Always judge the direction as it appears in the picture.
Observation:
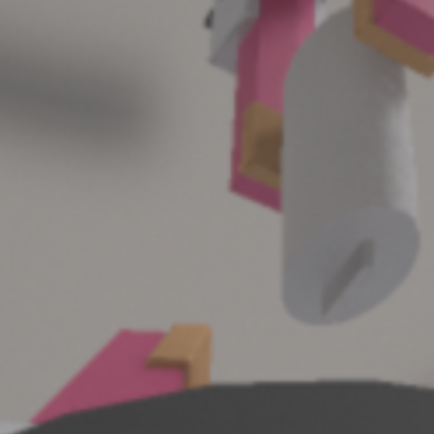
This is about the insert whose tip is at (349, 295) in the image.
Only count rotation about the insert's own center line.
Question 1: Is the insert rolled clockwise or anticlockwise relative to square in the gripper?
anticlockwise
